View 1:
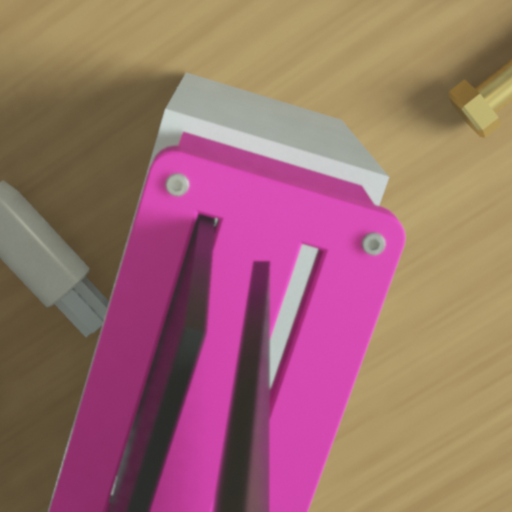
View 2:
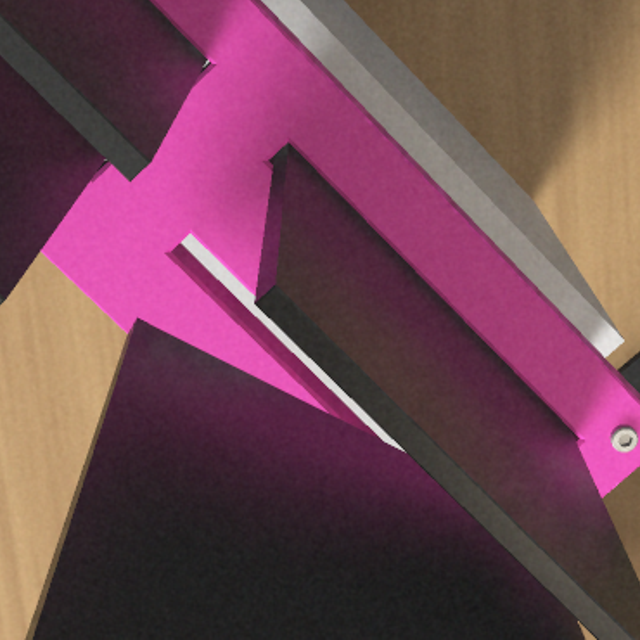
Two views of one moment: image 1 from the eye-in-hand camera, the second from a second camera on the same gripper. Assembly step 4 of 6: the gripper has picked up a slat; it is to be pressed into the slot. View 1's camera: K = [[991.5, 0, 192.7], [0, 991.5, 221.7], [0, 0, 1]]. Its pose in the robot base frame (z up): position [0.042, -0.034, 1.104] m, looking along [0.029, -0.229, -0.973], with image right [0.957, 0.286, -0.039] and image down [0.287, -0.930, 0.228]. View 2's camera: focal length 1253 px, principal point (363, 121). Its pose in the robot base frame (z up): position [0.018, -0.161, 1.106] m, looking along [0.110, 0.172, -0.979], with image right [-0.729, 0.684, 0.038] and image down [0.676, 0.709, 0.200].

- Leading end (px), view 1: (261, 433)
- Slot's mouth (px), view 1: (259, 406)
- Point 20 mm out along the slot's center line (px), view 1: (262, 455)
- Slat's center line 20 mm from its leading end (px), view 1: (257, 488)
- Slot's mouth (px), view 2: (332, 392)
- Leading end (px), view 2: (333, 426)
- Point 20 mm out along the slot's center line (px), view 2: (334, 454)
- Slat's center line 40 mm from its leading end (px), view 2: (353, 574)
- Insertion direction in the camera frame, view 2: [-0.04, -0.20, 0.98]
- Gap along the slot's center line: 11.5 mm
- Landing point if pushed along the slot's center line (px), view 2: (332, 392)
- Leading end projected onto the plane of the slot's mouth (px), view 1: (259, 406)
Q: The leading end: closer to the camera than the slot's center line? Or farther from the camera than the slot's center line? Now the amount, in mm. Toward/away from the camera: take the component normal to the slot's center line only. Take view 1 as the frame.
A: 0.0 mm
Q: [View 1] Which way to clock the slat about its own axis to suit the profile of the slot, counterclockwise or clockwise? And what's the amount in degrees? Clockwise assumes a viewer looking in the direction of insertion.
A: Clockwise, 17°
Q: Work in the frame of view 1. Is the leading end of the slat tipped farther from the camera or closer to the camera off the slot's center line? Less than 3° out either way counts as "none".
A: none
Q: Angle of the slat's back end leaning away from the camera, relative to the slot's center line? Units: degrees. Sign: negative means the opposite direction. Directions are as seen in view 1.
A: -1
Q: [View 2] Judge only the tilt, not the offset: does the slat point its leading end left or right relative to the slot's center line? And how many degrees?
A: Left, 2°
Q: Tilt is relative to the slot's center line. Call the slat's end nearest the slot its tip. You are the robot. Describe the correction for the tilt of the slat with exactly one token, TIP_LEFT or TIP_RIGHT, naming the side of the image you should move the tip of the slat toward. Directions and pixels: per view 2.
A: TIP_RIGHT
